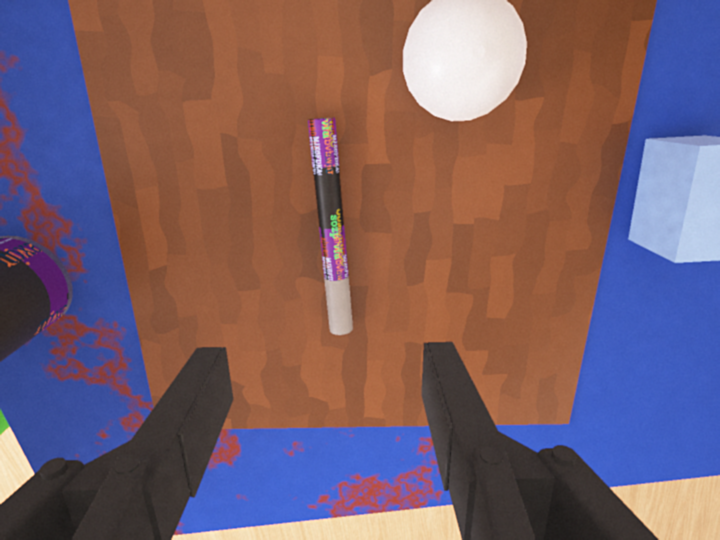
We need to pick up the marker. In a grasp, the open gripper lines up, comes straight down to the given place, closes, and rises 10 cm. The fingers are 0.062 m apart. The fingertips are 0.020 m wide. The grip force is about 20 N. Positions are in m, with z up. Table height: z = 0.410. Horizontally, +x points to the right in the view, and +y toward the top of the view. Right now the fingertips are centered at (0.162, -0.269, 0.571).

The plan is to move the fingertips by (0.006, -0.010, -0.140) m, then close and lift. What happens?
The fingers miss it, and close on air.

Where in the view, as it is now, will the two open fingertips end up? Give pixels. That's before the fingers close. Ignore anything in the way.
(299, 257) and (398, 255)

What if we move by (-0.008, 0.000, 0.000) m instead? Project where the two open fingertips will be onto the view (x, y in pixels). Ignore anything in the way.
(205, 373) and (398, 369)

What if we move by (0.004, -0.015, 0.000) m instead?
(248, 411) and (433, 407)

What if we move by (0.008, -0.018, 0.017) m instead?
(249, 456) and (454, 451)

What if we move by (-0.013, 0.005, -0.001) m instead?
(186, 360) and (380, 356)

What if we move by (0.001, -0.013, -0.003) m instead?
(239, 400) and (421, 396)
